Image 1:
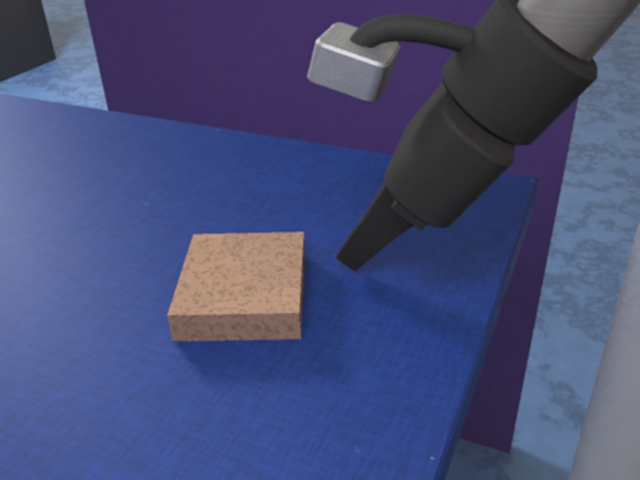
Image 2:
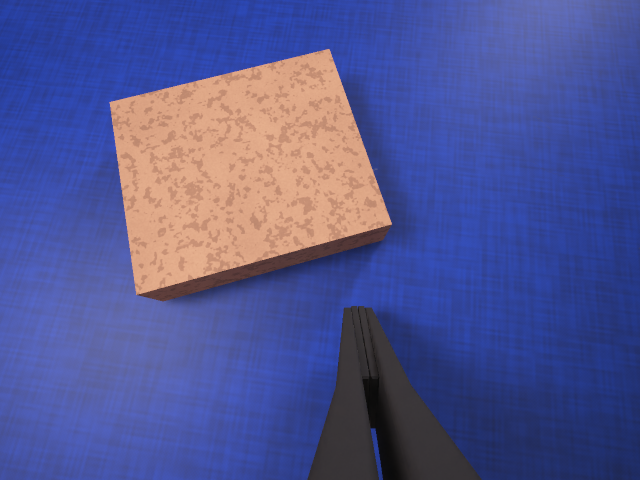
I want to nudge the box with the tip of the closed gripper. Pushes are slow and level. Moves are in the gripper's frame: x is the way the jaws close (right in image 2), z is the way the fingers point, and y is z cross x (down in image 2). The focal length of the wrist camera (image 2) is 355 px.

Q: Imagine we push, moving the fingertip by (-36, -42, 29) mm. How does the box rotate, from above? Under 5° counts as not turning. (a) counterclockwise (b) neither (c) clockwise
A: b

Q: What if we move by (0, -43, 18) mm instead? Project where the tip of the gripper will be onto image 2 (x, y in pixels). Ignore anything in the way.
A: (355, 197)

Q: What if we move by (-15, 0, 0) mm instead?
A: (315, 326)

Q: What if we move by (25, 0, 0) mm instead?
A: (425, 326)

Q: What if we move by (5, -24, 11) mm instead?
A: (369, 252)
